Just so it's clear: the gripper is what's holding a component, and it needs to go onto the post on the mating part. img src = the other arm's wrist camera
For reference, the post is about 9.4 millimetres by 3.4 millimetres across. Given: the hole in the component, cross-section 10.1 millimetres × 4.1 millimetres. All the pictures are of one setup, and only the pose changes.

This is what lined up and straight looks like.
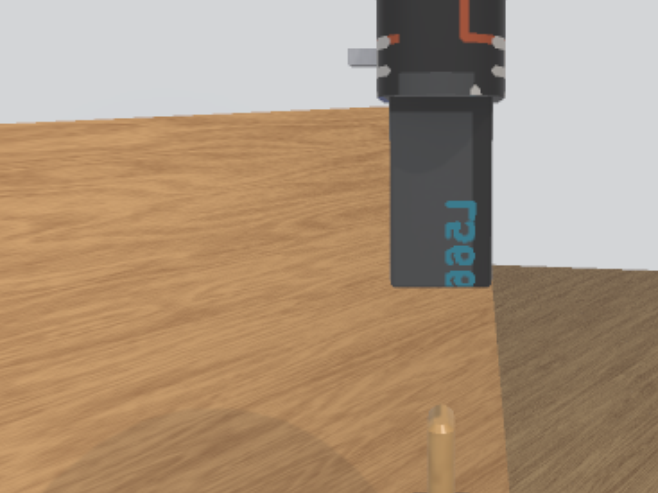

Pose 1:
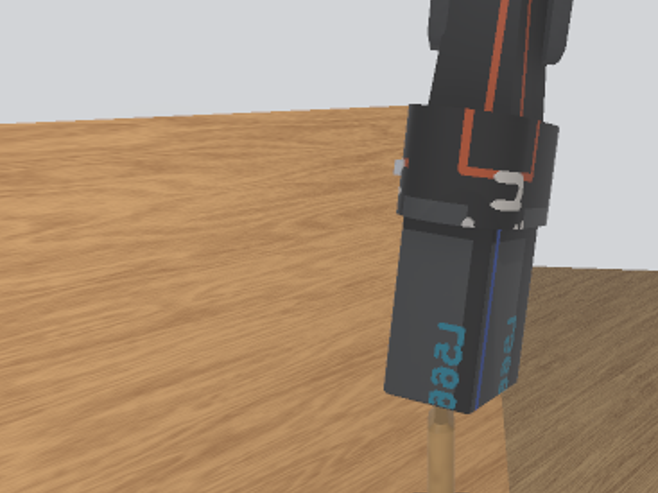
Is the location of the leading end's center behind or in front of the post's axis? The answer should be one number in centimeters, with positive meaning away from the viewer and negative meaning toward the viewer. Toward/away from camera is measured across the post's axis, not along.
0.0

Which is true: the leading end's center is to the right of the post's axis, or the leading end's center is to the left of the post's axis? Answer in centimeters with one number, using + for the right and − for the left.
0.2

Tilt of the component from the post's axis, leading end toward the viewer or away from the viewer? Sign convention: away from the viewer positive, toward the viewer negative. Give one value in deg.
-1

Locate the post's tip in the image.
(441, 414)

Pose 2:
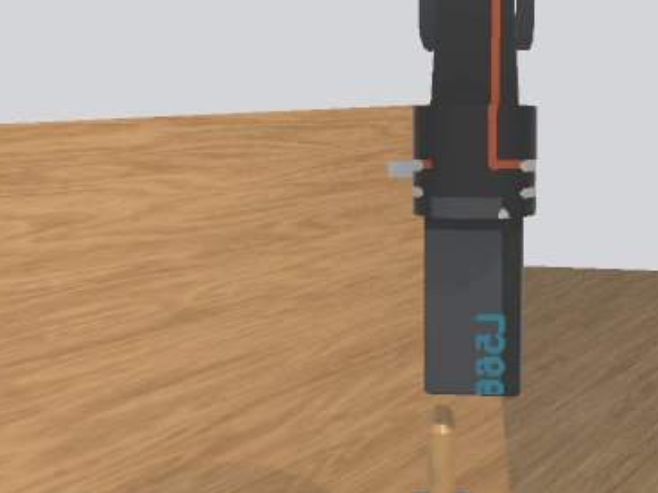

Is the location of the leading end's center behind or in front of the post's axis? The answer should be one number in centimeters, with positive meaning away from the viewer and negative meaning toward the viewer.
0.3

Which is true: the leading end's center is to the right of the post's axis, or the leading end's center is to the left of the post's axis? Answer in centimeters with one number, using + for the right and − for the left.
0.5

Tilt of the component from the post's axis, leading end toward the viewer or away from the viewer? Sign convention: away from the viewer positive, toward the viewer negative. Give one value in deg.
0

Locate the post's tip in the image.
(441, 414)

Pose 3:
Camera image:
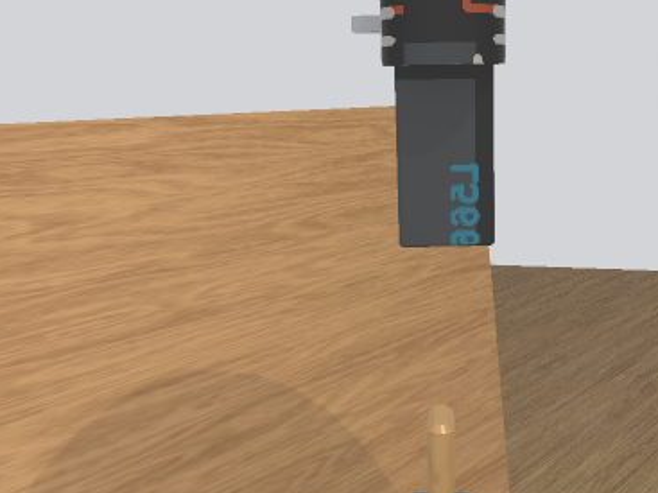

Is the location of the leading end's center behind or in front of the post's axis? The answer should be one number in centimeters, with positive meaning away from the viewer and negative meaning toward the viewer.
0.6

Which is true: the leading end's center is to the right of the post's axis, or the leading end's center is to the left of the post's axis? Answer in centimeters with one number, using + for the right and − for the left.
0.1

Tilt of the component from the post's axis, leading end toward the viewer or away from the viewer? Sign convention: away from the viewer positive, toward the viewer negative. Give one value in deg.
5

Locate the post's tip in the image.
(441, 414)

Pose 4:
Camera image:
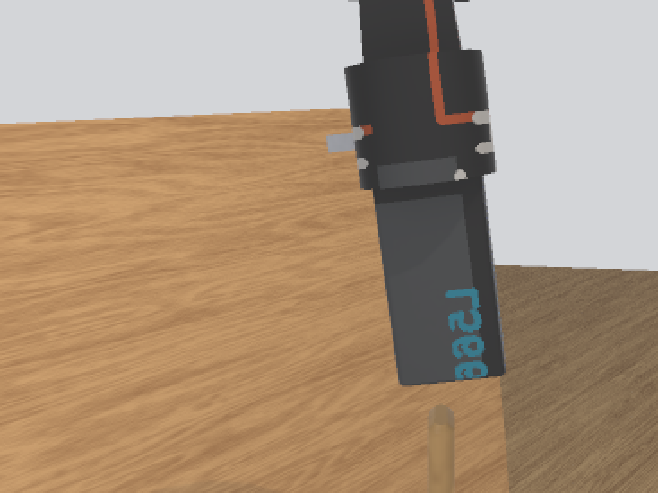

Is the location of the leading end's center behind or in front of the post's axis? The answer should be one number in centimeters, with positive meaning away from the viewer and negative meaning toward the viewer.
-0.7

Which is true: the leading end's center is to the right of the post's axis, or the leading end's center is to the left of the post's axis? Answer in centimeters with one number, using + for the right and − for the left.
0.2

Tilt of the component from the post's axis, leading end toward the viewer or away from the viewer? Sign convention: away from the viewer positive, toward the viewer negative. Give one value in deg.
1

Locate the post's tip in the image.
(441, 414)

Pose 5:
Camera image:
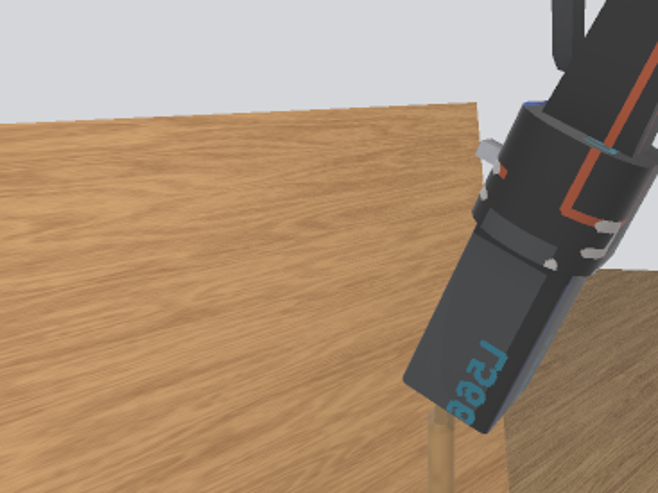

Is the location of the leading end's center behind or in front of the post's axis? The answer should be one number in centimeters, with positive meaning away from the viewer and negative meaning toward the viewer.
-0.3

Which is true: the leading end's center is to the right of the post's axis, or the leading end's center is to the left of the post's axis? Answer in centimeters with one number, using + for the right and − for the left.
0.3

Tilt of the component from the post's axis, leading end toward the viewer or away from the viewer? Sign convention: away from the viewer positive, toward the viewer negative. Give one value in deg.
14

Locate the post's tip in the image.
(441, 414)

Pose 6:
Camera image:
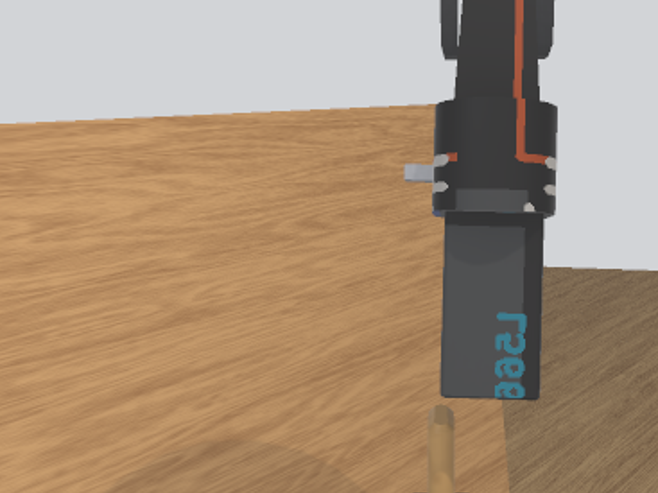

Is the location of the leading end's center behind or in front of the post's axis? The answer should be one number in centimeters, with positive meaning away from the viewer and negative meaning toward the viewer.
0.0

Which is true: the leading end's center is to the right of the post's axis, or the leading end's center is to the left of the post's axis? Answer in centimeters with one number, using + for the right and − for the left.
0.6

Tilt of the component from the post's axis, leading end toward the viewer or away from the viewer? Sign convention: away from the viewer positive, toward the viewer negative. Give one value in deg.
-8

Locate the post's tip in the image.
(441, 414)

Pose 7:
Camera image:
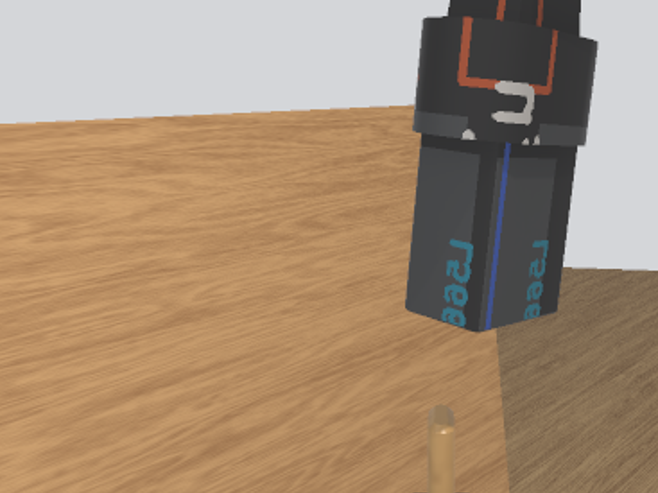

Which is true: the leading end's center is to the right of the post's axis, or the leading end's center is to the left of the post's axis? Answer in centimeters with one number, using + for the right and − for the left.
0.5

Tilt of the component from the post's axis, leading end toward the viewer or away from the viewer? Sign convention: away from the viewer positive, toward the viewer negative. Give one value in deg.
3

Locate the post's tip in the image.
(441, 414)
